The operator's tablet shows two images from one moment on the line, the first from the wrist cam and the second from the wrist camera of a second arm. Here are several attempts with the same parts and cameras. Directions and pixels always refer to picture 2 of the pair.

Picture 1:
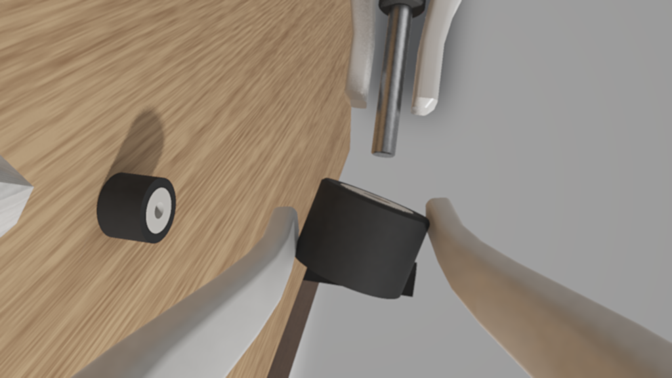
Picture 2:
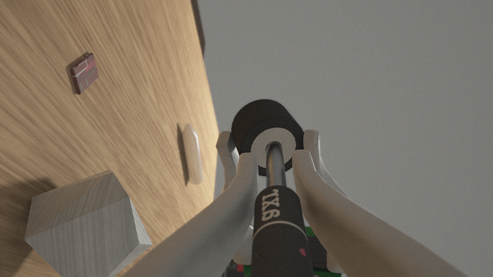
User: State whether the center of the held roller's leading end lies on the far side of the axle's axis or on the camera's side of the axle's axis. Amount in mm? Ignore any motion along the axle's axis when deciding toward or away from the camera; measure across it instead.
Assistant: far side, 4 mm
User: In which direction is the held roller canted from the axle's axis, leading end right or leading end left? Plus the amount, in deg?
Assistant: right, 15°
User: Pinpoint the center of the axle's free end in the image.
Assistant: [274, 150]

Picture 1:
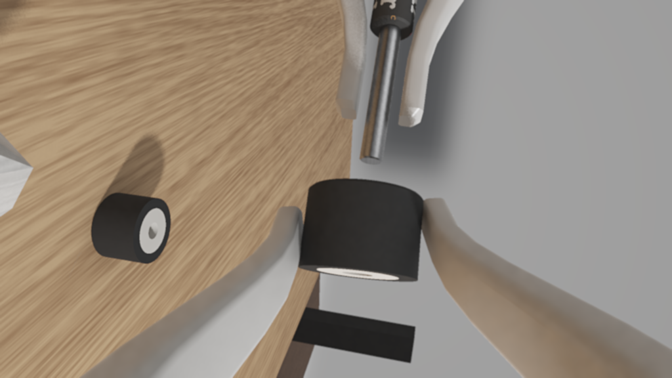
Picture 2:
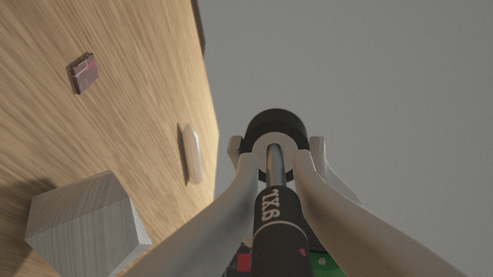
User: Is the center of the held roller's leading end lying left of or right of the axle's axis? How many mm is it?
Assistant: 0 mm
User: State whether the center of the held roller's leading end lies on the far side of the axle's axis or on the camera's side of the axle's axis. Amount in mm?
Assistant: far side, 6 mm
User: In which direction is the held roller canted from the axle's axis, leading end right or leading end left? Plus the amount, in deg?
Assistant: left, 3°
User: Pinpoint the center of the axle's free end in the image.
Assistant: [274, 150]
